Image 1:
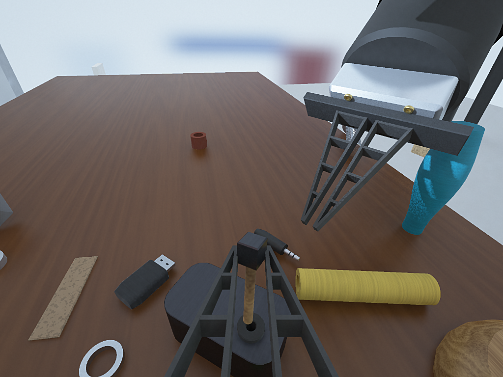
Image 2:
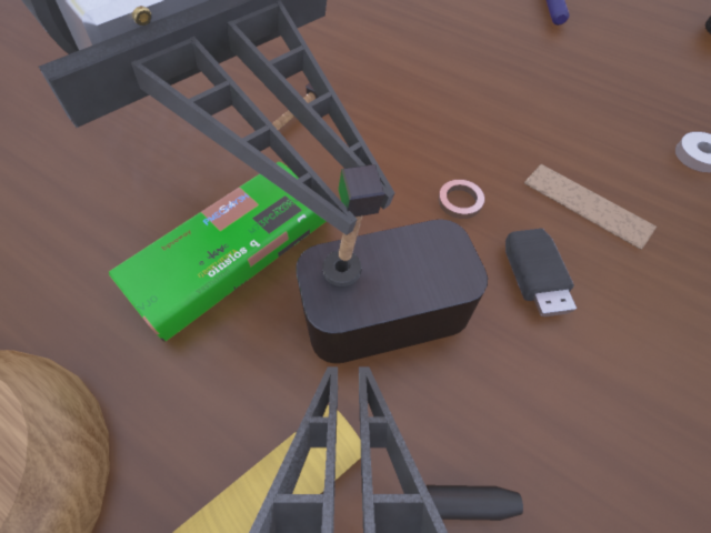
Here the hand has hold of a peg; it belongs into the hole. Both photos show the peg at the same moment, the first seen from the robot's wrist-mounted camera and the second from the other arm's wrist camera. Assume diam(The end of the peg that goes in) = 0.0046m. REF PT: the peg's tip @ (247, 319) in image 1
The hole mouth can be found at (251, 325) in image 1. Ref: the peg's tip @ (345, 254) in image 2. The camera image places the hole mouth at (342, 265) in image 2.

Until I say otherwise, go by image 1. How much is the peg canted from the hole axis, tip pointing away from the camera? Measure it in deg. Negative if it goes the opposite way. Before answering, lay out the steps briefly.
Tip at (247, 319)
30 mm back along its center line: (250, 271)
If it were straight, that would be at (248, 282)
The difference has a component of 11.8 px further from the camera
At about 2.06 px/mm, that's 11.8 / 2.06 = 5.7 mm
Its upper end leans asin(5.7 / 30) = 11° that way, so its tip points nearer to the camera
Answer: -11
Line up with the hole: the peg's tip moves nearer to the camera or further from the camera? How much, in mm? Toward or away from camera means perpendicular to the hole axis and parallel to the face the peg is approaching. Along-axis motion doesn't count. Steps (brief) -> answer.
Image 1: tip at (247, 319), hole at (251, 325)
Image 2: tip at (345, 254), hole at (342, 265)
Let g be the gap along the axis, d the offset away from image 1's camera, and s the offset to the right in image 1
s ≈ -1.6 mm
In image 1 it looks 2.3 mm out along the axis: 0.44 g + 0.9 d + 0.01 s = 2.3
In image 2 it looks 3.9 mm out along the axis: 0.53 g - 0.67 d - 0.52 s = 3.9
Solving: g = 5.6 mm, d = -0.2 mm
Answer: 0.2 mm further
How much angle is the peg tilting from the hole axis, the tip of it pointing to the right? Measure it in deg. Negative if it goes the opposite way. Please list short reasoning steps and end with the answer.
Tip at (247, 319)
30 mm back along its center line: (250, 271)
If it were straight, that would be at (248, 282)
The difference has a component of 1.5 px to the right
At about 2.38 px/mm, that's 1.5 / 2.38 = 0.6 mm
Its upper end leans asin(0.6 / 30) = 1° that way, so its tip points to the left
Answer: -1
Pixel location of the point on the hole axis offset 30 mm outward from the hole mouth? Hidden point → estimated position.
(252, 290)
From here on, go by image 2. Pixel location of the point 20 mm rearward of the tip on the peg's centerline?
(351, 228)
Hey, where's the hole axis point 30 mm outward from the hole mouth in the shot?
(340, 213)
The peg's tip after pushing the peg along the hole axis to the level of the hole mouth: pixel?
(345, 262)
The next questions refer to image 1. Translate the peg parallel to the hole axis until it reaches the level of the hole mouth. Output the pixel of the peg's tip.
(247, 325)
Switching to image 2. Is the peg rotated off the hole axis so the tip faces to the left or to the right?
left
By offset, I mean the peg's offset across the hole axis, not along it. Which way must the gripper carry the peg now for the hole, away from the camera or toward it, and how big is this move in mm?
Toward the camera, 1.1 mm.
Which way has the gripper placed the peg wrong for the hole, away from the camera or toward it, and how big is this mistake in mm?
Away from the camera, 1.1 mm.
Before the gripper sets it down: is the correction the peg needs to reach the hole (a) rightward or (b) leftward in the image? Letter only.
b
